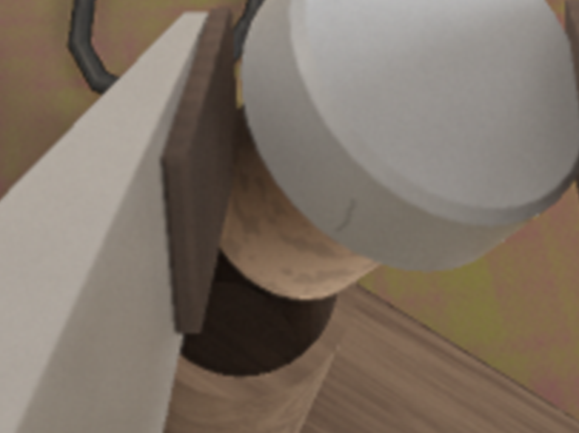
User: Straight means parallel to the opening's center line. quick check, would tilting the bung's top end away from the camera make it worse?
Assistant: yes
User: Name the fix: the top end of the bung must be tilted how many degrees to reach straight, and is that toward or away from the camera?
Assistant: 5 degrees toward the camera
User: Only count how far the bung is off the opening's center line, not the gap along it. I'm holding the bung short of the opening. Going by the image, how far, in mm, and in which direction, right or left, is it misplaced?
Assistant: 2.9 mm, right
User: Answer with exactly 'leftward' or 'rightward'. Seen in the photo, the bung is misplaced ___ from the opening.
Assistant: rightward
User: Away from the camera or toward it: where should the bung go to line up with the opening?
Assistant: Toward it
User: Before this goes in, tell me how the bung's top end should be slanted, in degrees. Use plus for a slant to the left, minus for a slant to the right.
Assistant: +17°
